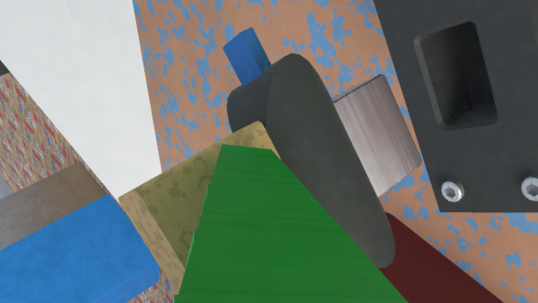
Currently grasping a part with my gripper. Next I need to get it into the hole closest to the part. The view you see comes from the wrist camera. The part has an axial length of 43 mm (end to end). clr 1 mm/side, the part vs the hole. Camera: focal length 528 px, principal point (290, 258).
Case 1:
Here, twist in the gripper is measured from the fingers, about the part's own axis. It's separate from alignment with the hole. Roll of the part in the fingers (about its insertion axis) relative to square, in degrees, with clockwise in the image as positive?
27°
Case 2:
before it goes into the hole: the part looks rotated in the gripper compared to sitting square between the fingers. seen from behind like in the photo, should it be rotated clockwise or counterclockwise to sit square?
counterclockwise
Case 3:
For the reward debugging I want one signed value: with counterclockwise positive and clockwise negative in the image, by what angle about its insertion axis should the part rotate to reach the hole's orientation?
-7°
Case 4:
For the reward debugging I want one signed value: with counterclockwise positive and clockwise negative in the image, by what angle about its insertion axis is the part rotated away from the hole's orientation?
7°
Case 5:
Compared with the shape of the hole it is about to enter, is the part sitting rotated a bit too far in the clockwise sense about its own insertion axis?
No
